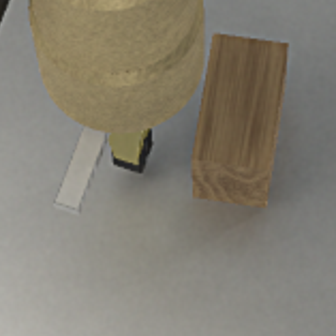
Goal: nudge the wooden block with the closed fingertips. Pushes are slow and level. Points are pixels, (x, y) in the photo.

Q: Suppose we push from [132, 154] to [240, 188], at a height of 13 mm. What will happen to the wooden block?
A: It slides, and turns counterclockwise by about 40° (seen from above).
